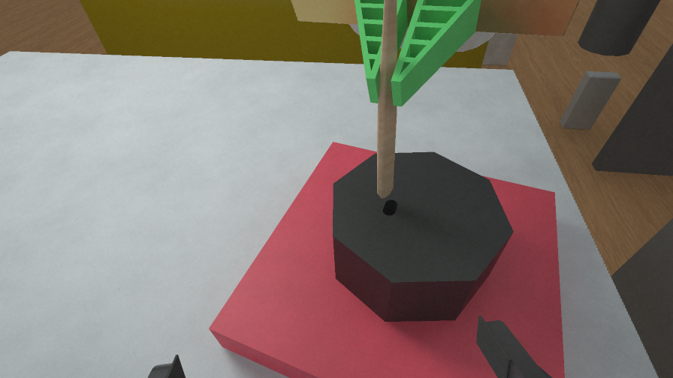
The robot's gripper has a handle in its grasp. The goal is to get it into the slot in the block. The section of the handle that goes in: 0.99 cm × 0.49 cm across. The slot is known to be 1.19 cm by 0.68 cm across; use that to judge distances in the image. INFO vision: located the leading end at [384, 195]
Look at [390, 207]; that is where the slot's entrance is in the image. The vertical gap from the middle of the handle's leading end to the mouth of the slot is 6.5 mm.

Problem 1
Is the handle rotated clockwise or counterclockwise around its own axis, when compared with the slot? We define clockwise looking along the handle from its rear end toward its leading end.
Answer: clockwise
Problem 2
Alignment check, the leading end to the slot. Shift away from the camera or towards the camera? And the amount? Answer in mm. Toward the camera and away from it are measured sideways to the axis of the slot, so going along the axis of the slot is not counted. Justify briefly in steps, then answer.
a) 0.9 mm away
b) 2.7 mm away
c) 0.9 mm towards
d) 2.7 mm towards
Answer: Leading end at [384, 195], slot at [390, 207]
Gap along the axis ≈ 6.5 mm
Pushed straight in, it lands at [384, 203]
Its miss has a component of 3.6 px away from the camera
Scale that way ≈ 1.35 px/mm
Offset = 3.6 / 1.35 = 2.7 mm
So: d
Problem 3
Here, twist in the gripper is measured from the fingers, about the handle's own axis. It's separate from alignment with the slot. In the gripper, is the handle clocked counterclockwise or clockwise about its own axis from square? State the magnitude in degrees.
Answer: 30° clockwise
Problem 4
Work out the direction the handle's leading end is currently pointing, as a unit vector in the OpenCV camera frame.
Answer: [0.08, 0.71, 0.70]
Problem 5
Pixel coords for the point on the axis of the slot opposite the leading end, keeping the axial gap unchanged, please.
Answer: [391, 199]
